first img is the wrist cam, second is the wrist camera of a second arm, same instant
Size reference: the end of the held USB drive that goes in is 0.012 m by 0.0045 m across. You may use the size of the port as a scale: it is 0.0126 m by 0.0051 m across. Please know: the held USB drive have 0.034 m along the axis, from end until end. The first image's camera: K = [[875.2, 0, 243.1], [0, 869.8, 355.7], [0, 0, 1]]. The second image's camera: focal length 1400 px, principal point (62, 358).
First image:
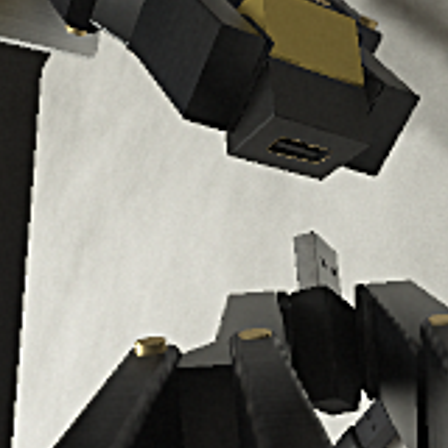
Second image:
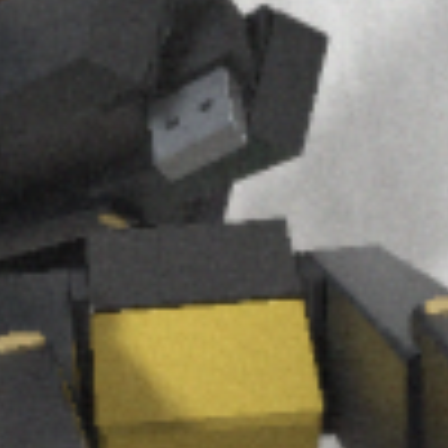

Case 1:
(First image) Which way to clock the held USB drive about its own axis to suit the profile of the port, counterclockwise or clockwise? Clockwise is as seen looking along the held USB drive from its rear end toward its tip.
Counterclockwise
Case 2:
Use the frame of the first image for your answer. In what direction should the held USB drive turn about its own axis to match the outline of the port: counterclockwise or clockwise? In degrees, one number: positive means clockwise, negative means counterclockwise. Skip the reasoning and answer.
-29.5
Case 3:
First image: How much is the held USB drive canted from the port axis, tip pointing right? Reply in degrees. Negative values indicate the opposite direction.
0.0
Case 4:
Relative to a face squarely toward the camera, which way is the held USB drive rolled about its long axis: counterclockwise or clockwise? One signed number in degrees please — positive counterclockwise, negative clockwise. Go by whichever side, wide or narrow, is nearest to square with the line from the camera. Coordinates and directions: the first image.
+20.3
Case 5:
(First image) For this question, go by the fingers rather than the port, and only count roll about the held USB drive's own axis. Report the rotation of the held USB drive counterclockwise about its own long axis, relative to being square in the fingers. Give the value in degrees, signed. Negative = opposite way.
+25.6
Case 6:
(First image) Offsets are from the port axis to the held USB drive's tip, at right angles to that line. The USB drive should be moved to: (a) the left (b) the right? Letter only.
a
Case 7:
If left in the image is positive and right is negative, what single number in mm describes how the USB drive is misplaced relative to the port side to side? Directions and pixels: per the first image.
-0.9 mm
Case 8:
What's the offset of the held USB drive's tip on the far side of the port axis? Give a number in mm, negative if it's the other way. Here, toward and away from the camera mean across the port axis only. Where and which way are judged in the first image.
+4.4
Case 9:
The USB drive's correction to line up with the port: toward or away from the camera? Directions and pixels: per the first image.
Toward
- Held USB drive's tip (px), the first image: (315, 244)
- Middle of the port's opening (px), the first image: (300, 150)
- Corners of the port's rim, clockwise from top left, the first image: (266, 149), (281, 136), (332, 151), (317, 163)
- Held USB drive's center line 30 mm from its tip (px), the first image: (331, 389)
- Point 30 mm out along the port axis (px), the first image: (315, 289)
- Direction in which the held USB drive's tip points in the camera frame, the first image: [-0.08, -0.95, 0.30]
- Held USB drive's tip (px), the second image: (201, 153)
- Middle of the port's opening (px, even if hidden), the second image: (187, 270)
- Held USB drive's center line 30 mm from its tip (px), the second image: (182, 19)
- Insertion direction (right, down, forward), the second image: [0.03, 0.75, -0.66]
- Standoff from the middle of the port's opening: 18.7 mm
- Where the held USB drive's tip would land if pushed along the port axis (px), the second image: (215, 252)
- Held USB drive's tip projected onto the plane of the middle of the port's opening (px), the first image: (305, 161)
